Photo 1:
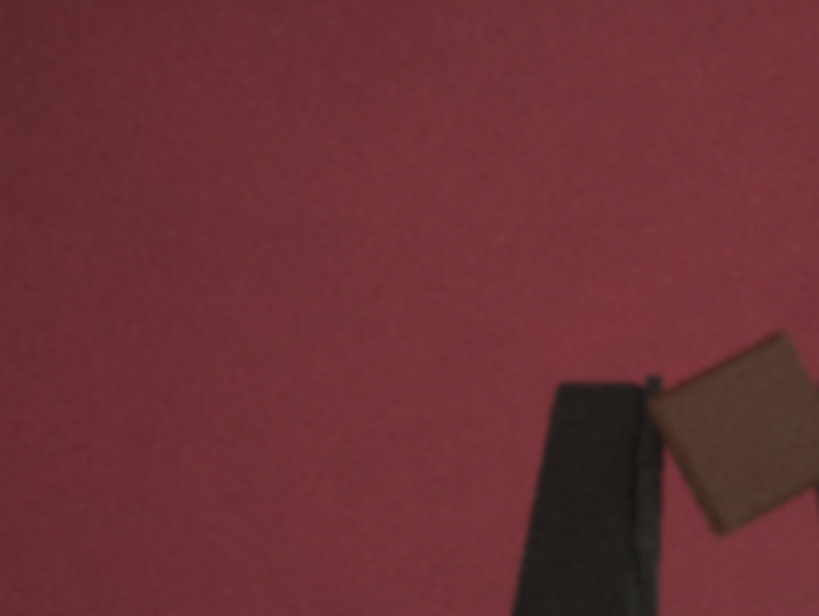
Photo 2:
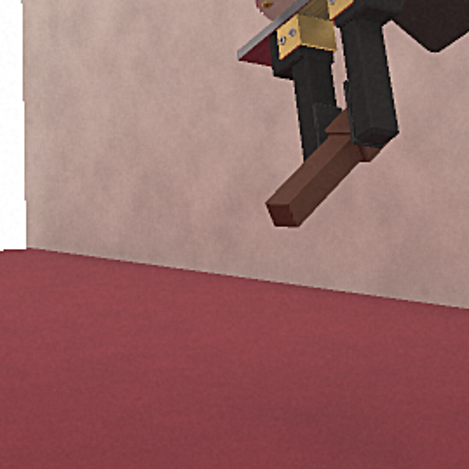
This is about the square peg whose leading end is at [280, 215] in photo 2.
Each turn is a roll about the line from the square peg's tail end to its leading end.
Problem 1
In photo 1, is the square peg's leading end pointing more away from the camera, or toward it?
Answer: Away
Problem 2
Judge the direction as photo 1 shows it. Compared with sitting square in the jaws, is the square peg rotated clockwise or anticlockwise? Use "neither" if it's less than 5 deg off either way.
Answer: Anticlockwise
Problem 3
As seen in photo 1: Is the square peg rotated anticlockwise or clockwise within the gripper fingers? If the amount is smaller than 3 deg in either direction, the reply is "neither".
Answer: Anticlockwise
